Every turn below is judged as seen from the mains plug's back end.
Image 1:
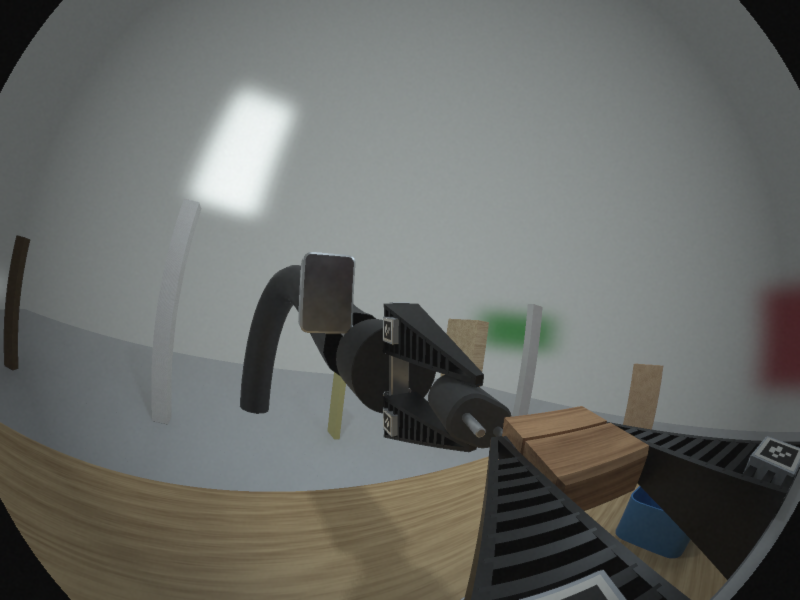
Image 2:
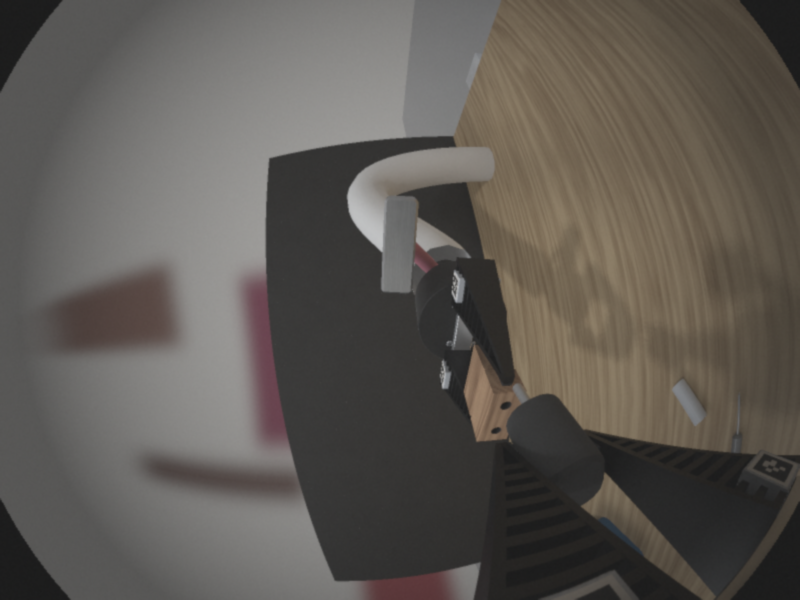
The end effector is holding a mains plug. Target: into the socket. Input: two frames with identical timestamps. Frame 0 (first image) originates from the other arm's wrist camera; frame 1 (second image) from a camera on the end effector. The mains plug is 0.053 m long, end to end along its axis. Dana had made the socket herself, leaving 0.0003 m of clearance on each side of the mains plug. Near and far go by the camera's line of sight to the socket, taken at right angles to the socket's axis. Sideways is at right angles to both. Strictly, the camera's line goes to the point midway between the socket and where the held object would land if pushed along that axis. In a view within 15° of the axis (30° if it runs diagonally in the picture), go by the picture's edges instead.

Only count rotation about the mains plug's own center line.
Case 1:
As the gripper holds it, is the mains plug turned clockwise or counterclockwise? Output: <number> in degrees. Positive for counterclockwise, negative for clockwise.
30
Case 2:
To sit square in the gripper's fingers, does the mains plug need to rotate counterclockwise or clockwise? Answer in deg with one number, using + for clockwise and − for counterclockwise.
30
